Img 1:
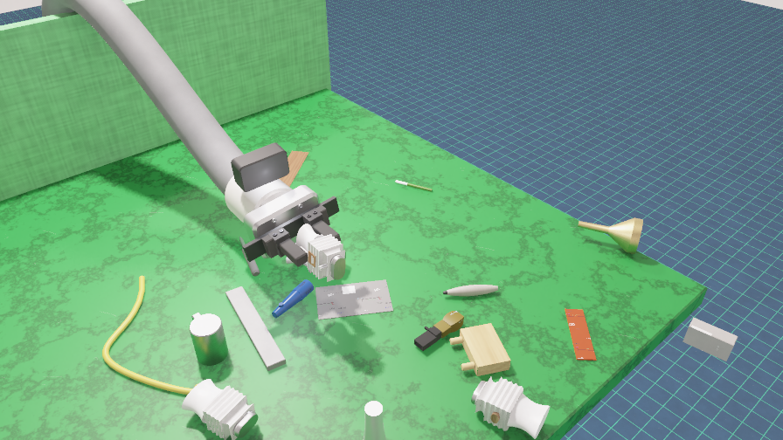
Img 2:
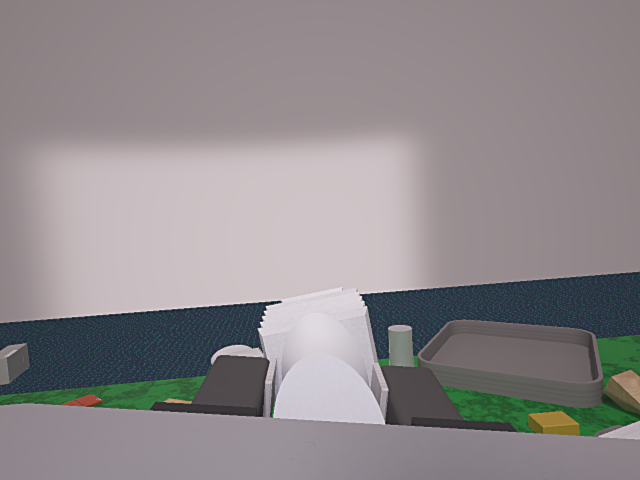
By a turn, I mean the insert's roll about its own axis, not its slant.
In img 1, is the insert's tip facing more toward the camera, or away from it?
Toward
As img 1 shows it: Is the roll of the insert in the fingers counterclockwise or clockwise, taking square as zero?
Clockwise
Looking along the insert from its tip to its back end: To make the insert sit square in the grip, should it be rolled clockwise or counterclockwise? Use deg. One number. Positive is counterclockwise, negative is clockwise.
15.8
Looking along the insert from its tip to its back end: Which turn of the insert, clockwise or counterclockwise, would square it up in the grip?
Counterclockwise
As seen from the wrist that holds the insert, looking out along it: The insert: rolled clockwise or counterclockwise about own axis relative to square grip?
Counterclockwise
